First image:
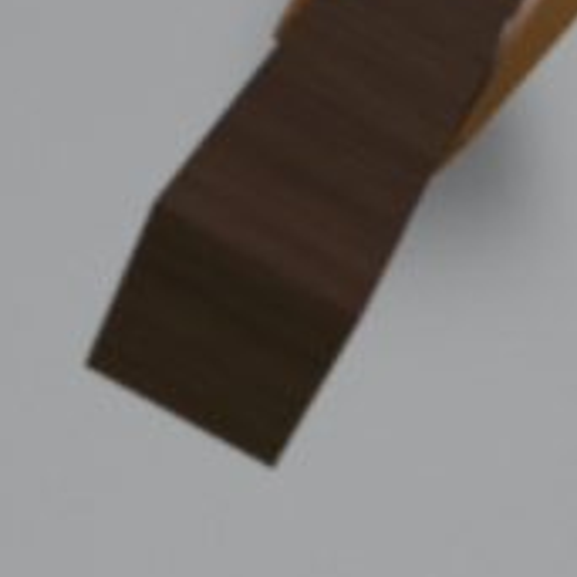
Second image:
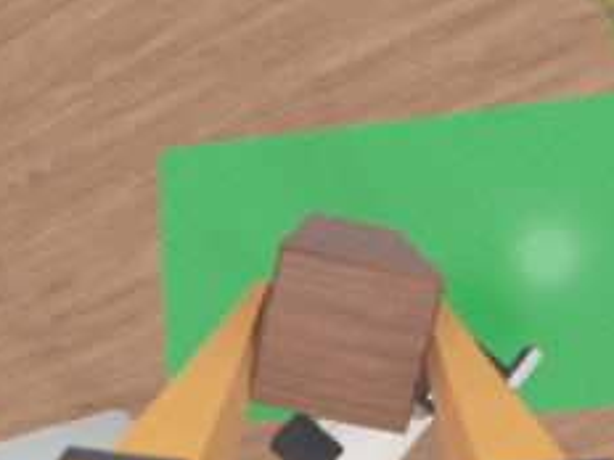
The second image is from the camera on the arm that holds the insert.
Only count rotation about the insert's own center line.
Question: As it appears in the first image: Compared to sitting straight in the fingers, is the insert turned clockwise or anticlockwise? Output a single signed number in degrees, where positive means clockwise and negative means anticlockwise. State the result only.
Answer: -11.7
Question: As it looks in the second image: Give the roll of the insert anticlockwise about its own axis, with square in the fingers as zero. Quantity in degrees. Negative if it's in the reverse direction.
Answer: -11.7
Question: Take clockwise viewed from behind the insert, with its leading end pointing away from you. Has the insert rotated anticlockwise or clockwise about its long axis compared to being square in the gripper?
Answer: clockwise
